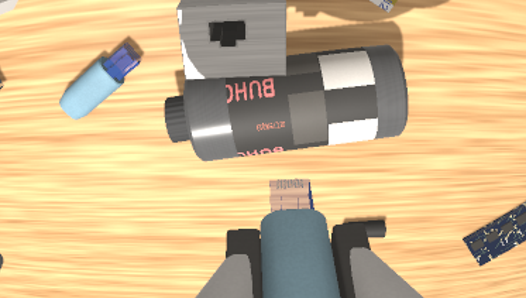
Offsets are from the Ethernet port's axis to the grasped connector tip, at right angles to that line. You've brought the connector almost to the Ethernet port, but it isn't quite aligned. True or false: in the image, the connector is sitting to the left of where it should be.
False
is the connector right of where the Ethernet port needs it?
yes
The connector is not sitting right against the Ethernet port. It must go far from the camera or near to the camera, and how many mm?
Near to the camera, by 33.2 mm.
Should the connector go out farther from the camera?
No
